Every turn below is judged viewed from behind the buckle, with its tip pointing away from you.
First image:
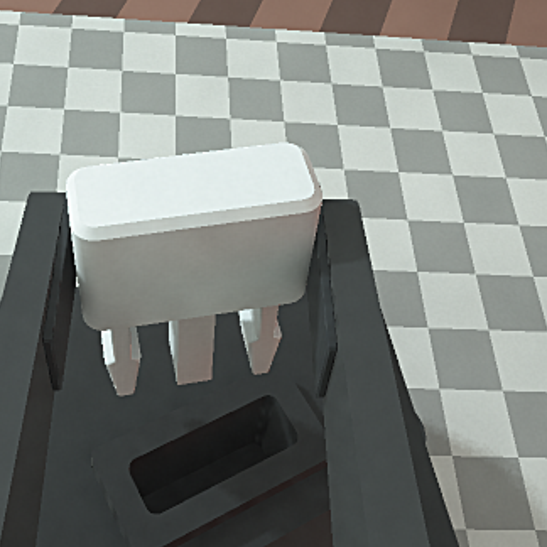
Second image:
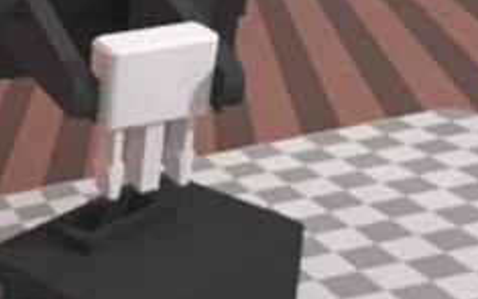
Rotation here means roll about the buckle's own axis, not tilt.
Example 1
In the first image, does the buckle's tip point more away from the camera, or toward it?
Away
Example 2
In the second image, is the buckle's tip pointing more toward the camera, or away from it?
Away
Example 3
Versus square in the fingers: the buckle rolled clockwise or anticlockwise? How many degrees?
Anticlockwise, 12 degrees
